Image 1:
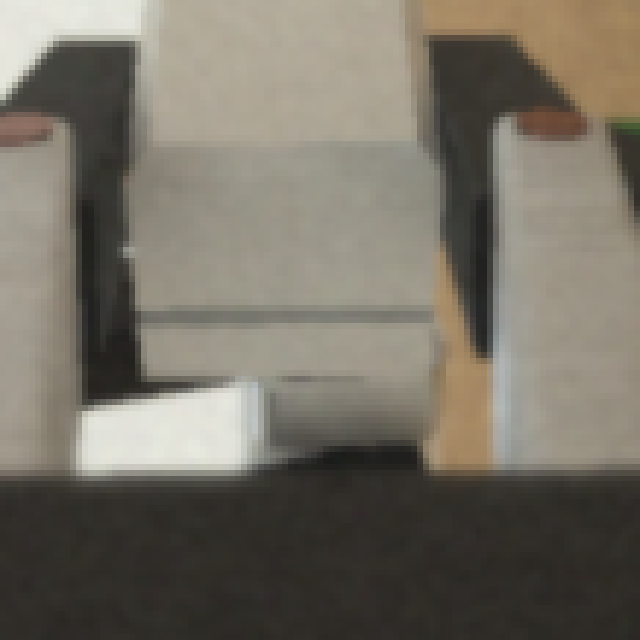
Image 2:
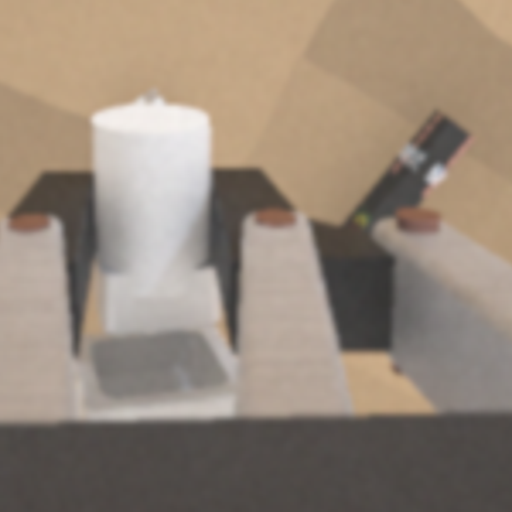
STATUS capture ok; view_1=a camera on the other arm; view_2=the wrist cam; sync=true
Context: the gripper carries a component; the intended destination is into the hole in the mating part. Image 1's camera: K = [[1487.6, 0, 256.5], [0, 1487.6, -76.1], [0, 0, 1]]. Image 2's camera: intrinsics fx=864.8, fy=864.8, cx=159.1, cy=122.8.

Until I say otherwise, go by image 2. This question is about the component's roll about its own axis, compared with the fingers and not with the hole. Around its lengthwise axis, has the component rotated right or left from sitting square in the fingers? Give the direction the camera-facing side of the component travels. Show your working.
Across its leading end, its midline runs from [100, 313] to [207, 304]
Square in the fingers, that would run from [100, 309] to [208, 307]
So it's rolled about 8° right
=> right

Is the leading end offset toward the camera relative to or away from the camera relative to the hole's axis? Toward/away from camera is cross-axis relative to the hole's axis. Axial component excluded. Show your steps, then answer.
Image 2: leading end at [154, 308], hole at [155, 361]
Image 1: leading end at [342, 304], hole at [285, 270]
Let g be the gap along the axis, d the offset away from image 2's camera, and s the offset to the right in image 2
s ≈ -0.1 mm
In image 2 it looks 7.3 mm out along the axis: 0.89 g + 0.46 d = 7.3
In image 1 it looks 5.0 mm across the axis (right is positive): 0.98 d - 0.2 s = 5.0
Solving: g = 5.6 mm, d = 5.1 mm
=> away

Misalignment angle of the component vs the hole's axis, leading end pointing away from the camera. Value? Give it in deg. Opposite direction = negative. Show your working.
Leading end at [154, 308]
20 mm back along its center line: [151, 173]
If it were straight, that would be at [151, 173]
The difference has a component of 0.0 px toward the camera
At about 1.88 px/mm, that's 0.0 / 1.88 = 0.0 mm
Its back end leans asin(0.0 / 20) = 0° that way
=> 0
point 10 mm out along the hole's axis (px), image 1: [285, 346]
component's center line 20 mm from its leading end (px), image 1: [339, 444]
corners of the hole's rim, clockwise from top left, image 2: [85, 341], [200, 328], [234, 384], [103, 400]
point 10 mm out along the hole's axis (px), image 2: [154, 293]
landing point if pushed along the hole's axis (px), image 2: [154, 345]
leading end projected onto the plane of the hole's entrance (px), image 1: [343, 261]
